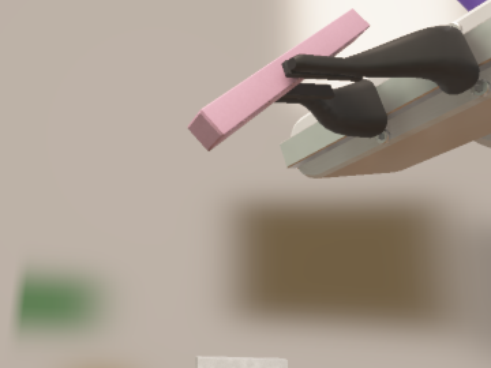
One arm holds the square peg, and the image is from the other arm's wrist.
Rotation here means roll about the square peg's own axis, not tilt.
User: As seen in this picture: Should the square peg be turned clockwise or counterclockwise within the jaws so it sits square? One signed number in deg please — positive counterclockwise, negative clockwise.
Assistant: -8
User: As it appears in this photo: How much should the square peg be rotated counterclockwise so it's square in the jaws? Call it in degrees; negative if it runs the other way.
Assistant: -8
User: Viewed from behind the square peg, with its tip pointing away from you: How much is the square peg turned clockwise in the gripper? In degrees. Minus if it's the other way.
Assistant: 8
